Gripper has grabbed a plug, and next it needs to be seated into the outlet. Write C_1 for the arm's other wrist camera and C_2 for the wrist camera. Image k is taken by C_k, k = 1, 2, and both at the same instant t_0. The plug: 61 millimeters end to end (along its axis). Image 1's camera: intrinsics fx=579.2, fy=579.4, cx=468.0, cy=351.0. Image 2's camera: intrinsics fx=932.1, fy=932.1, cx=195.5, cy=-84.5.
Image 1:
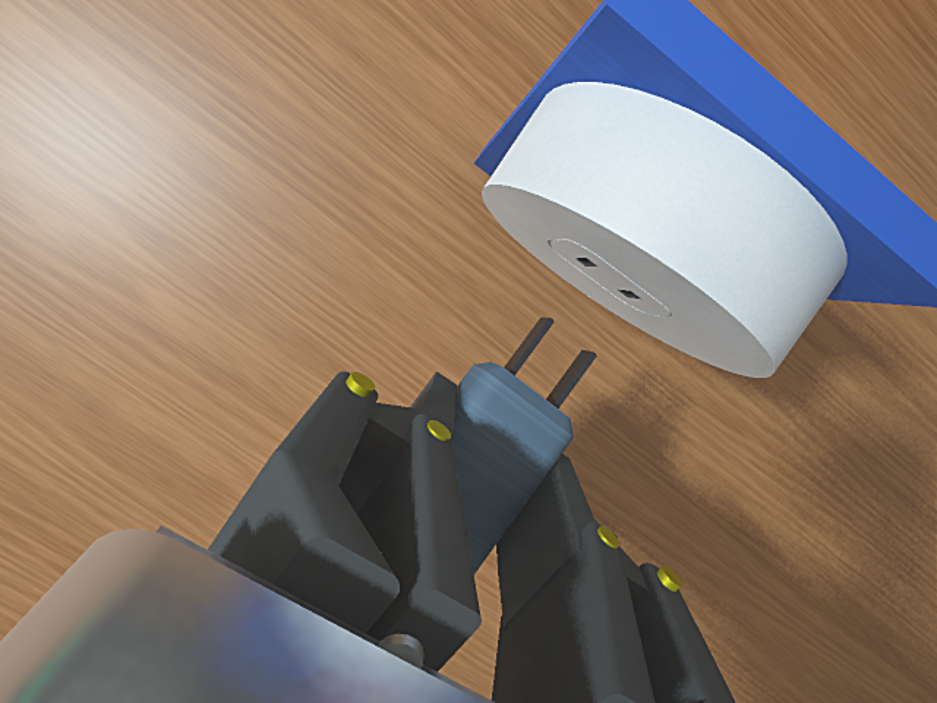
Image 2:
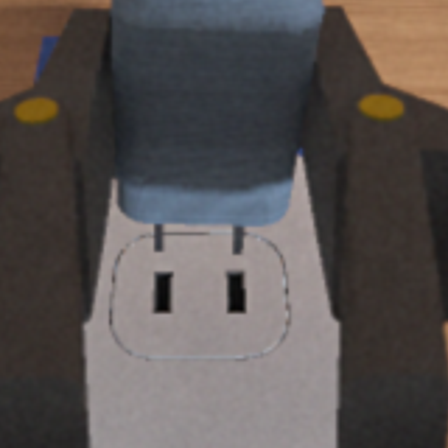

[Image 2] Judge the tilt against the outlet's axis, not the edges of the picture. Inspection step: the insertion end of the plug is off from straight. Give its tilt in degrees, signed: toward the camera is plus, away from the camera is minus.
-5°
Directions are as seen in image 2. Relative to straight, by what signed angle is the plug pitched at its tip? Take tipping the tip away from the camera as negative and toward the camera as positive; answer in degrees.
-5°
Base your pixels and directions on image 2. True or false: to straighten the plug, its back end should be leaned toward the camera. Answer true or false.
false
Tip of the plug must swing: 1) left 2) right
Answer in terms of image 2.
2
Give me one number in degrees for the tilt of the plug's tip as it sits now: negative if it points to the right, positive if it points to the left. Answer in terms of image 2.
+3°
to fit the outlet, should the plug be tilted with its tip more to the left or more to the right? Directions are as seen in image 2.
right
